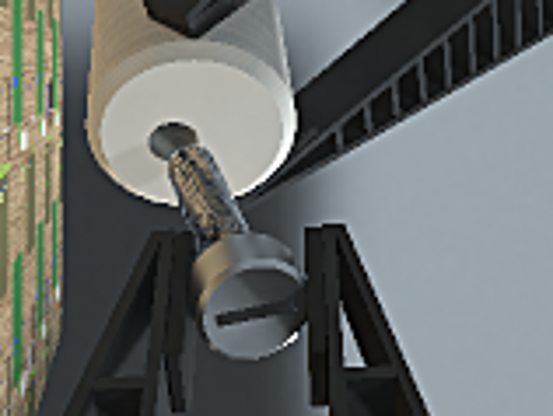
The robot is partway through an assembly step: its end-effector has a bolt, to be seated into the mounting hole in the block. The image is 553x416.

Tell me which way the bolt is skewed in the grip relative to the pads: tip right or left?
left
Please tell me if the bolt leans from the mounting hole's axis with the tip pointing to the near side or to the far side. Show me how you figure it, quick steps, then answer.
Tip at (191, 166)
30 mm back along its center line: (231, 258)
If it were straight, that would be at (196, 301)
The difference has a component of 34.3 px to the near side
At about 5.08 px/mm, that's 34.3 / 5.08 = 6.8 mm
Its rear end leans asin(6.8 / 30) = 13° that way, so its tip points to the far side
Answer: far side
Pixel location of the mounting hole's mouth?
(173, 142)
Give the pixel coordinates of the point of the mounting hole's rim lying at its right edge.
(198, 141)
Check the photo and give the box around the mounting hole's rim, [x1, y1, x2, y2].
[148, 122, 198, 161]
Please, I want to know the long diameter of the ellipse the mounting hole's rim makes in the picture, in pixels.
51
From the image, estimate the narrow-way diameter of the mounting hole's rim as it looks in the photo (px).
39
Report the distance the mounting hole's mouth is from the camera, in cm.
19.3 cm
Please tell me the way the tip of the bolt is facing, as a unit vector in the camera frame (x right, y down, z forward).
[-0.30, -0.39, 0.87]
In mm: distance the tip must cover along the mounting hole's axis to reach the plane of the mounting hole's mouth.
7.8 mm
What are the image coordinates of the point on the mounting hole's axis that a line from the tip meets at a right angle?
(174, 172)
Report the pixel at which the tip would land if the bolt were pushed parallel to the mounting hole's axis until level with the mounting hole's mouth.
(189, 137)
